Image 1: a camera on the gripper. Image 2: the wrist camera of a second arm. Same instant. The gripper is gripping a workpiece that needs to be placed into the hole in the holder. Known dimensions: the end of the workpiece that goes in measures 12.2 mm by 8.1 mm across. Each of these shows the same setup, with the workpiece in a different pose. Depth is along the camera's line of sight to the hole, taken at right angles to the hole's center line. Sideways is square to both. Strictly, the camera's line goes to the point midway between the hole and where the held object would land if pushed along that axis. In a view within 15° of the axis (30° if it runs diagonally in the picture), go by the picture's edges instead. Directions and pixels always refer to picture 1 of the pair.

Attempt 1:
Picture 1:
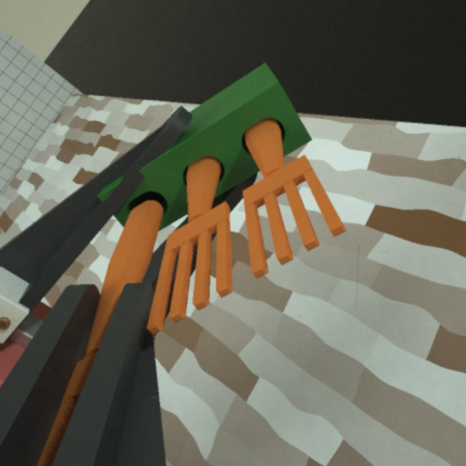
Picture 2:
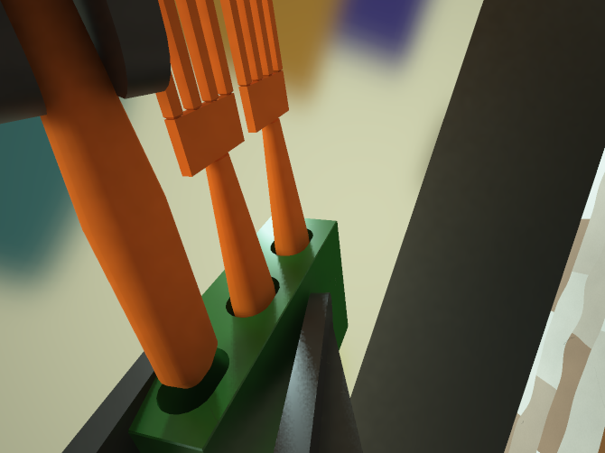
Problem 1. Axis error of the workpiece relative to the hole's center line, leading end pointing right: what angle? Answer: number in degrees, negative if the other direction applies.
-0.1
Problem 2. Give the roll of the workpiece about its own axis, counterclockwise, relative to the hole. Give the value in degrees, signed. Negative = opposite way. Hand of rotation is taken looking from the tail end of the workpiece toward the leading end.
0.0
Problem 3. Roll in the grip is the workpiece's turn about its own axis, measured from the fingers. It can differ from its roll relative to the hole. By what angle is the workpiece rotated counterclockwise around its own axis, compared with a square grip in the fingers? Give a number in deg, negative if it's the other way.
31.5
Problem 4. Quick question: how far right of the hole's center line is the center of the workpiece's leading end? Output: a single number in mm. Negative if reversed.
0.4
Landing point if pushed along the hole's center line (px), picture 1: (148, 207)
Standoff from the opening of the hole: 1.1 mm

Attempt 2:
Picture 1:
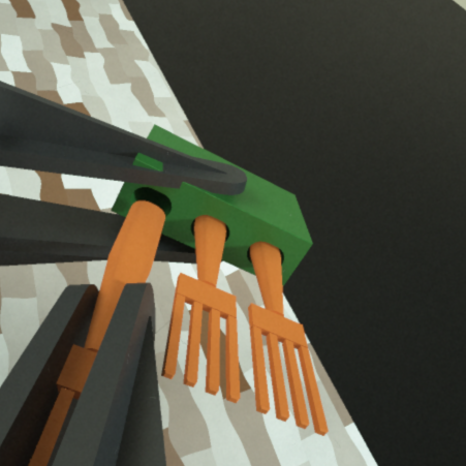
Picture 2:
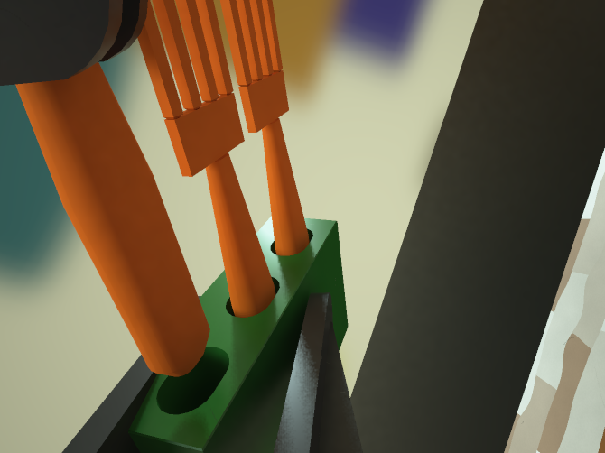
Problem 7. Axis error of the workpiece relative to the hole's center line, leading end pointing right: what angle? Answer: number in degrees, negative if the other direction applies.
0.2
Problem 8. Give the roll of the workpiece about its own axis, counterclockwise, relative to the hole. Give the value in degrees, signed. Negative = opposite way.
0.0
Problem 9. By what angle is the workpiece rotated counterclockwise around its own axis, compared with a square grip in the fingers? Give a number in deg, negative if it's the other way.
-29.3
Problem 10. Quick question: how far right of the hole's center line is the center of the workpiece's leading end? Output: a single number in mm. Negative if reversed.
0.1
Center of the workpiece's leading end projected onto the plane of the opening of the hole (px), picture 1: (151, 203)
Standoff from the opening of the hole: 5.0 mm

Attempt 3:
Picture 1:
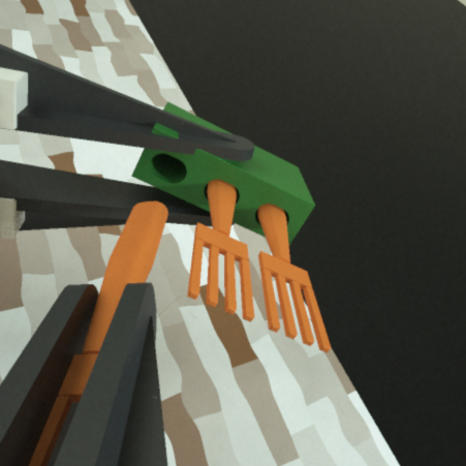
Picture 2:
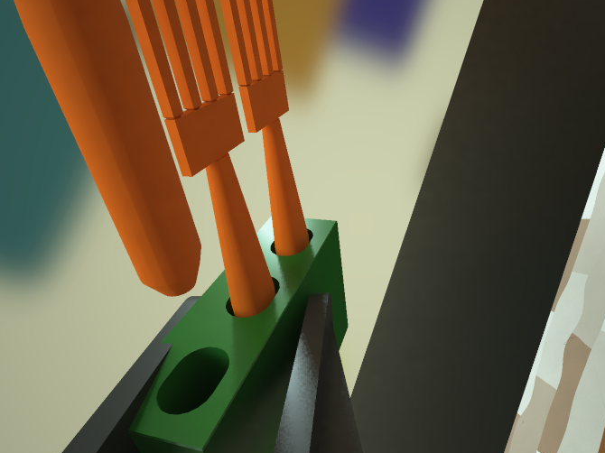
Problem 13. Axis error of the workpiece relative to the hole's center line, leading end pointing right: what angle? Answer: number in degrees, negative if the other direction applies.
1.0
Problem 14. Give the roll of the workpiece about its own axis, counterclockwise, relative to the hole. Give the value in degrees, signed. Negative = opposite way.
31.2
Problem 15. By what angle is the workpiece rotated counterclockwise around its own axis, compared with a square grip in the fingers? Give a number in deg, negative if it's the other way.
2.6
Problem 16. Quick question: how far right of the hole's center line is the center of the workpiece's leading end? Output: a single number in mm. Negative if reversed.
-1.1
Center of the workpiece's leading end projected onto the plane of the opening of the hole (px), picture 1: (161, 180)
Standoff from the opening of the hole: 25.4 mm
